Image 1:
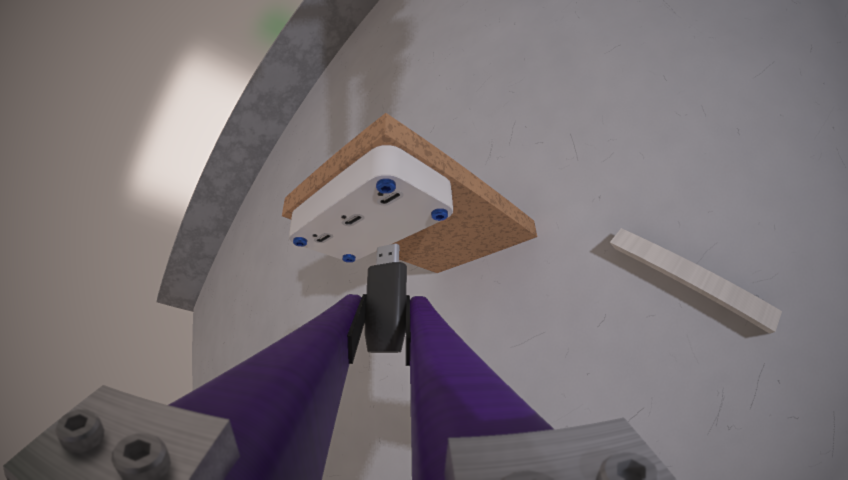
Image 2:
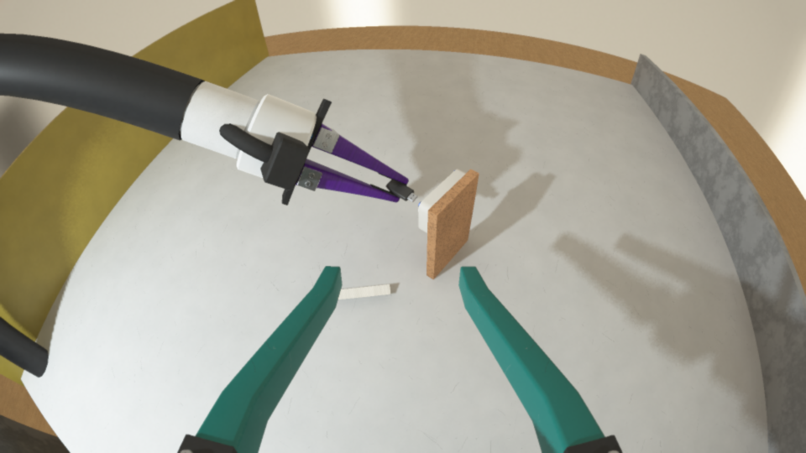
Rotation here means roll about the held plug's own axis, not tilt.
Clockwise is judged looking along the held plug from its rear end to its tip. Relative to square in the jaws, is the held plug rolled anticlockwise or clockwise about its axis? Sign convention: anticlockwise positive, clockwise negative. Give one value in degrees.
29.1
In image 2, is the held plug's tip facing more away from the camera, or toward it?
Toward
